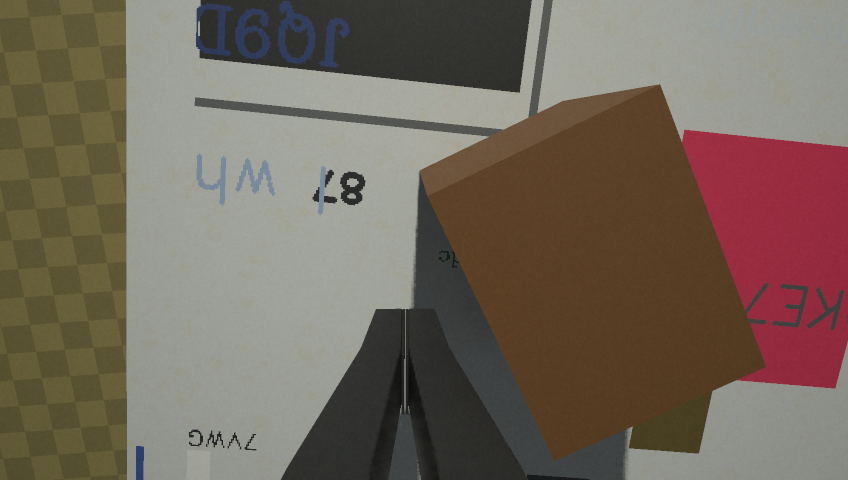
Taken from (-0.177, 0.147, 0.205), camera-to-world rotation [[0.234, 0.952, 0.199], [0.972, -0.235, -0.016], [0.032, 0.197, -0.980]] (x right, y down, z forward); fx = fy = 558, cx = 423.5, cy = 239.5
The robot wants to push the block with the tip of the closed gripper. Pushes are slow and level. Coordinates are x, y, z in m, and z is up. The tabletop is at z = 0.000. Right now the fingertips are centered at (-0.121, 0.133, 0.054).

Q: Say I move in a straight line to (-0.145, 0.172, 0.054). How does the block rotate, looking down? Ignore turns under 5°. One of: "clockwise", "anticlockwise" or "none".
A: clockwise

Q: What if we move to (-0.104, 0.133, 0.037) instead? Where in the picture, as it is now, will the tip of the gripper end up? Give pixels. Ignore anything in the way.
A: (417, 362)
